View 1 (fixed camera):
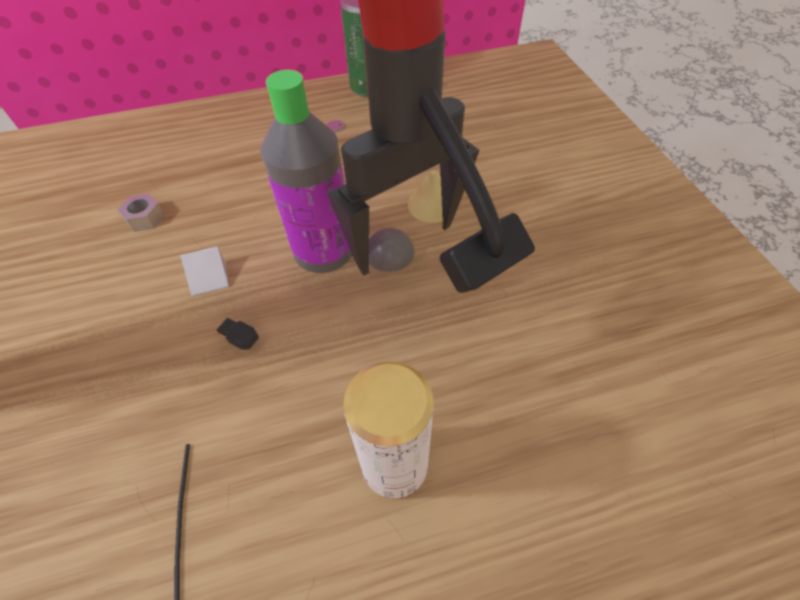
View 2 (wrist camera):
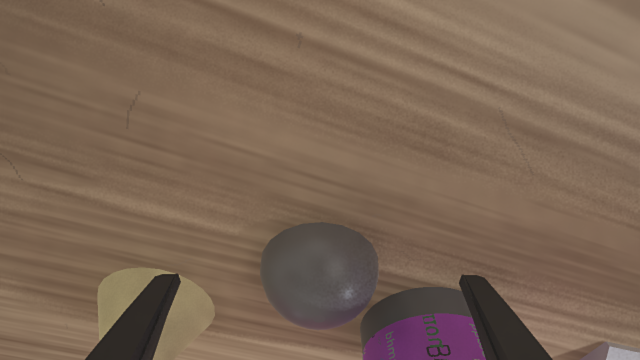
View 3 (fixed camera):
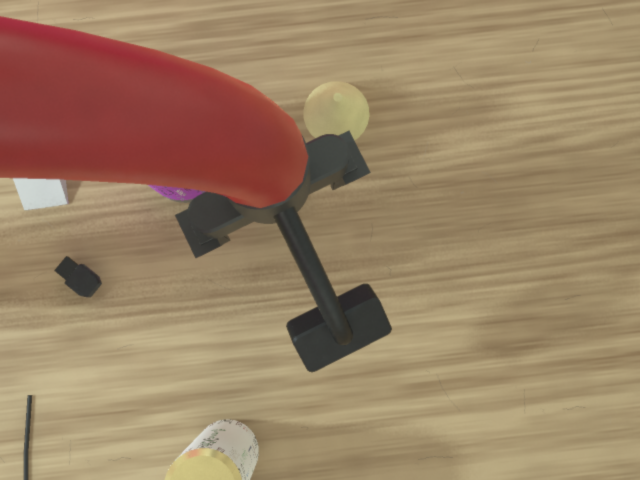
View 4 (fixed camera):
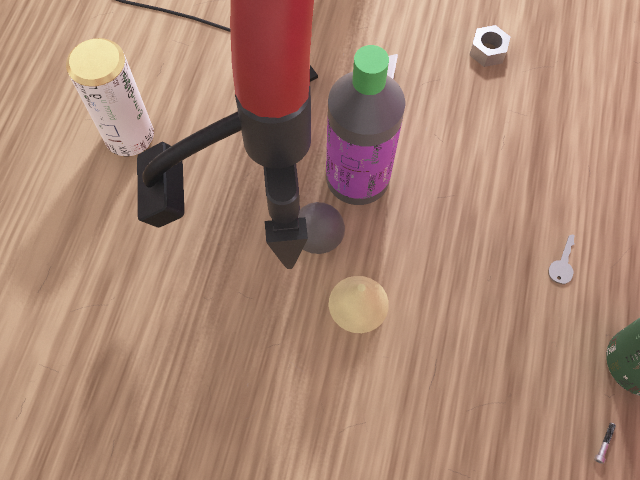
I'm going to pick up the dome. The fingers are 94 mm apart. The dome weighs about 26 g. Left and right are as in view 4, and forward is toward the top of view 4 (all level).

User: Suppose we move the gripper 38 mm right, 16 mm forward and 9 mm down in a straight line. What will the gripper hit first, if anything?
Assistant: The bottle
